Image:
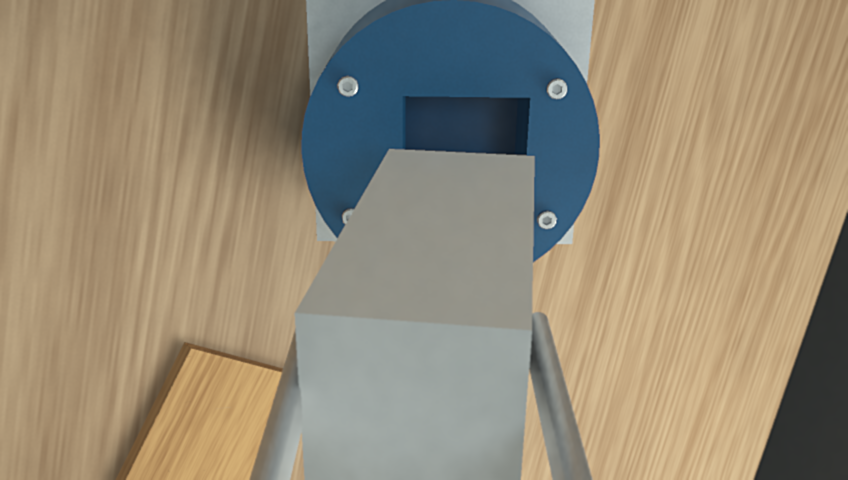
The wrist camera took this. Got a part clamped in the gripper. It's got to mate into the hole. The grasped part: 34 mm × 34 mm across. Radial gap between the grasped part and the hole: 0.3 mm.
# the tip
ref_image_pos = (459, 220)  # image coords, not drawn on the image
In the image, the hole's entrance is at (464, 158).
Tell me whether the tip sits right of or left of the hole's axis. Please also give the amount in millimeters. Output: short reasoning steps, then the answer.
Tip at (459, 220), hole at (464, 158)
Gap along the axis ≈ 34.6 mm
Pushed straight in, it lands at (454, 174)
Its miss has a component of 11.3 px left
Scale that way ≈ 3.57 px/mm
Offset = 11.3 / 3.57 = 3.2 mm
Final answer: left, 3.2 mm
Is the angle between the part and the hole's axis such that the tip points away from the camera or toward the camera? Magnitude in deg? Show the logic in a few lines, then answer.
If it were straight, the part would be seen about 22° from end-on
It's seen about 22° from end-on
Its tail end leans 22 - 22 = 0°
Final answer: 0°
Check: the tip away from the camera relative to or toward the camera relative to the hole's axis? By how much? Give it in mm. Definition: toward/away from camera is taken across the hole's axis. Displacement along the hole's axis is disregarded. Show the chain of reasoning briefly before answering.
Tip at (459, 220), hole at (464, 158)
Gap along the axis ≈ 34.6 mm
Pushed straight in, it lands at (454, 174)
Its miss has a component of 14.6 px away from the camera
Scale that way ≈ 3.4 px/mm
Offset = 14.6 / 3.4 = 4.3 mm
Final answer: away, 4.3 mm
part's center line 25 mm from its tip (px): (448, 263)
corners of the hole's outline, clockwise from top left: (402, 96), (530, 97), (522, 216), (402, 215)
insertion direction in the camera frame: [0.01, -0.40, 0.92]
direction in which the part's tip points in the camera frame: [0.13, -0.39, 0.91]
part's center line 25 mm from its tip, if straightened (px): (463, 263)
